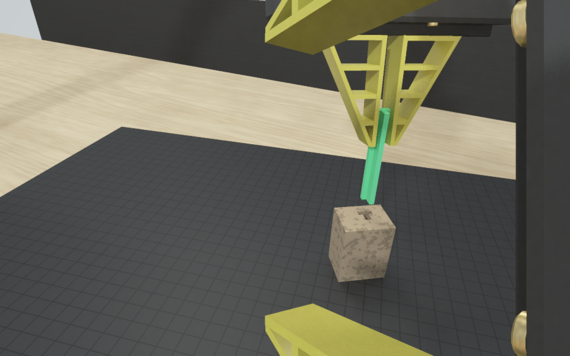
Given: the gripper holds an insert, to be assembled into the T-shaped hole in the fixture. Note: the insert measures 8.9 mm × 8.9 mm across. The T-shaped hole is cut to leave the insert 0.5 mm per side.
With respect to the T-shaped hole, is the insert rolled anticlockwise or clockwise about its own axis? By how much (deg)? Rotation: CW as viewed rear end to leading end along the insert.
Hard to tell from this view: somewhere between 8° clockwise and 23° anticlockwise. I'd look again from closer, or from another side.
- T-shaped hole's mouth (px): [366, 214]
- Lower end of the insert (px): [369, 200]
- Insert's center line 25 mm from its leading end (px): [374, 167]
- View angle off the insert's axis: 57°
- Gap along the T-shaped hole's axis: 1.20 cm
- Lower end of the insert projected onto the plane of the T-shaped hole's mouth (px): [366, 215]
